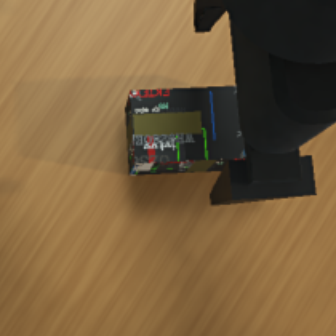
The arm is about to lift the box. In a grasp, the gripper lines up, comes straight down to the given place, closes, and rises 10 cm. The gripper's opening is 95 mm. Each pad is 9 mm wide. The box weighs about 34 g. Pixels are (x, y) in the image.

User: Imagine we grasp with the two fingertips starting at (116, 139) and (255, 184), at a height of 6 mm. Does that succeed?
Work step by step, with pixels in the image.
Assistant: Way in: clear.
The fingers overlap it by 29 mm from their tips.
They meet a corner or a slope.
That's too steep for friction to hold.
Answer: No
